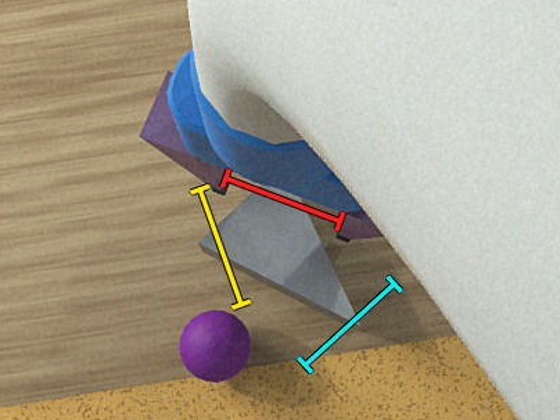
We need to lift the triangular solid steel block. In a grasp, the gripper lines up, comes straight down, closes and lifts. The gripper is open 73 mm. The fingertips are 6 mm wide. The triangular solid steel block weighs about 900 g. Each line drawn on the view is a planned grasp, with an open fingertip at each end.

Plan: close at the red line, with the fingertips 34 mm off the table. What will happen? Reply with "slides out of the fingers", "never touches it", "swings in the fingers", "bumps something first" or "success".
never touches it
